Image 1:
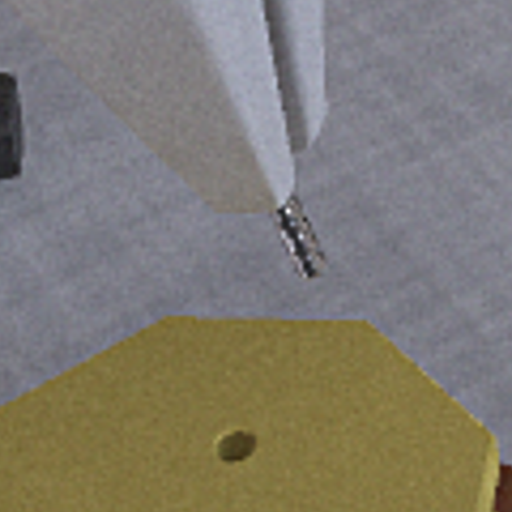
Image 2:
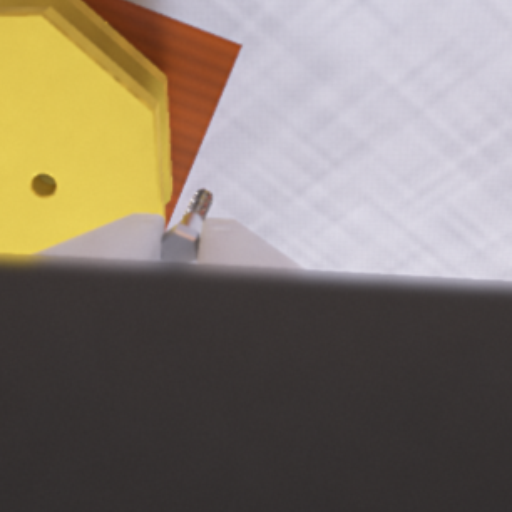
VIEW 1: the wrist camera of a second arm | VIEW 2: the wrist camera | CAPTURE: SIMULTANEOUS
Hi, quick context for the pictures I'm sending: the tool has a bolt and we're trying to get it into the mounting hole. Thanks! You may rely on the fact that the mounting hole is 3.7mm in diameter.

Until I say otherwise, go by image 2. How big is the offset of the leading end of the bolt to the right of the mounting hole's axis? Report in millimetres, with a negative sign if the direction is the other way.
22
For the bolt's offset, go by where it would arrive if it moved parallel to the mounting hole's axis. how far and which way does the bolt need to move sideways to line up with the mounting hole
22 mm left
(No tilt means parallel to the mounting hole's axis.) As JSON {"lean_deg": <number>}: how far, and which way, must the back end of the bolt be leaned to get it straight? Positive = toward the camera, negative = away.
{"lean_deg": -6}
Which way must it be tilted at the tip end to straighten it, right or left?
left
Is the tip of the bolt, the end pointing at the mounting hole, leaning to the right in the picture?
Yes
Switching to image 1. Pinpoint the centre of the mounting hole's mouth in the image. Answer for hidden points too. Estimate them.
x=235, y=444
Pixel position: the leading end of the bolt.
x=313, y=268
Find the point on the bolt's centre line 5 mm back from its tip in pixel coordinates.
x=295, y=231
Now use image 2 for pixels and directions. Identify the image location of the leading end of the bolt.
x=203, y=197
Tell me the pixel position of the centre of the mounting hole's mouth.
x=43, y=185
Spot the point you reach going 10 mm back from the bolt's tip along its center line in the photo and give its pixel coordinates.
x=191, y=223
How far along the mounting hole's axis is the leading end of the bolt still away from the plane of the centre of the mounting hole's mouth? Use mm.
0 mm
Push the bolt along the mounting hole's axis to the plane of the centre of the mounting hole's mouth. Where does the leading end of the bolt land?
x=203, y=196
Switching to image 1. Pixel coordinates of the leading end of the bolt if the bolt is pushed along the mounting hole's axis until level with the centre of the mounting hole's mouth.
x=313, y=271
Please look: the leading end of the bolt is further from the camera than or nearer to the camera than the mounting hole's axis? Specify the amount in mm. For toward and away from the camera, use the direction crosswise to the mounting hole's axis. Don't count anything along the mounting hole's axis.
21 mm further
